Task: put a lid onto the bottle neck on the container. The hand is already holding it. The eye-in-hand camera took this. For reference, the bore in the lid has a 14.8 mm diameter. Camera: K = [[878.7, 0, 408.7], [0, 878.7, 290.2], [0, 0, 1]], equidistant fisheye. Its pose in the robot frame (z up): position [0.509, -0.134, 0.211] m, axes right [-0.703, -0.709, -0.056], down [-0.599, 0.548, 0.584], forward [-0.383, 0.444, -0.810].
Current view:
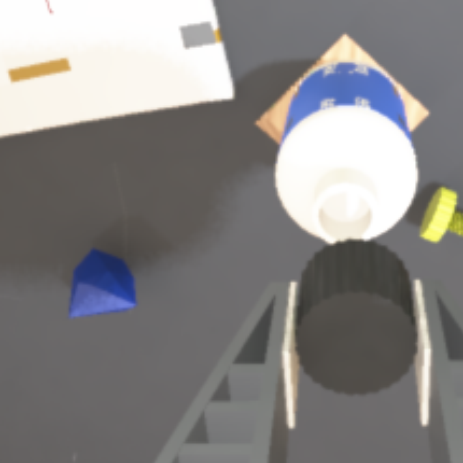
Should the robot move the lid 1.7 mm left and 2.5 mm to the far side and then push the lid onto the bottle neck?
Not yet. That move goes the wrong way. Move the lid 1.7 mm left and 2.5 mm to the near side. Then slide it straight on.
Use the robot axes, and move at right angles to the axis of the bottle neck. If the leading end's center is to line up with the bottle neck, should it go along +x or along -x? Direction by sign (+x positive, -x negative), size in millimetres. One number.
2.9
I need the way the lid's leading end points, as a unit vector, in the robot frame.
[0.00, 0.17, -0.99]
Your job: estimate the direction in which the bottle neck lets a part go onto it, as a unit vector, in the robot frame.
[0.00, 0.16, -0.99]
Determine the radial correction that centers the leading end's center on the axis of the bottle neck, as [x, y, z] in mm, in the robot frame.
[2.9, -0.6, -0.1]
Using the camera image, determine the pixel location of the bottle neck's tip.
(345, 216)
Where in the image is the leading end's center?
(355, 288)
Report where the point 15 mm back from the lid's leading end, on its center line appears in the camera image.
(356, 334)
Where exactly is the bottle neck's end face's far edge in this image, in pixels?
(345, 246)
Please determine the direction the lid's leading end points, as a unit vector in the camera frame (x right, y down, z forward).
[-0.06, -0.49, 0.87]
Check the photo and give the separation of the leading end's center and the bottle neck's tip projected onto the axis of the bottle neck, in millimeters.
24.2 mm
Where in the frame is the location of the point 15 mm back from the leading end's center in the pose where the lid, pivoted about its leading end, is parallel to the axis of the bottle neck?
(356, 334)
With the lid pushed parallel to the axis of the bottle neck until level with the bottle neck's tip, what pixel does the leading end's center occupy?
(354, 228)
